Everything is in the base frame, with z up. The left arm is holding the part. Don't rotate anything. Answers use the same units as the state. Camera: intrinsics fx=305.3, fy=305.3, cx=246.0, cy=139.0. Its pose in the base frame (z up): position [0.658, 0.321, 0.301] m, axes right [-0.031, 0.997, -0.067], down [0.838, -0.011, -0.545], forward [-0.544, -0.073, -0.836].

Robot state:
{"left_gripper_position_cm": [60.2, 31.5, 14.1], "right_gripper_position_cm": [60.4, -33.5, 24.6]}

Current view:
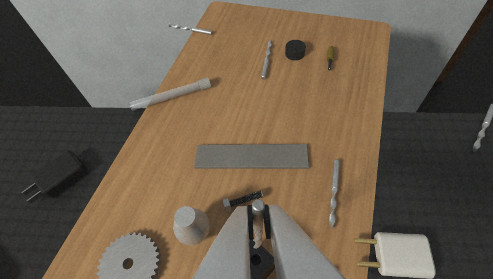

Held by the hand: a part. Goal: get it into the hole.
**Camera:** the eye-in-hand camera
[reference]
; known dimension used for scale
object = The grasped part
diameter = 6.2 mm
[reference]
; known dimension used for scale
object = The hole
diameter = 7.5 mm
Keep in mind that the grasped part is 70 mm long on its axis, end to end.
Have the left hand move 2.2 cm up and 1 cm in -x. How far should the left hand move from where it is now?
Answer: [-1.0, 0.0, 2.2]
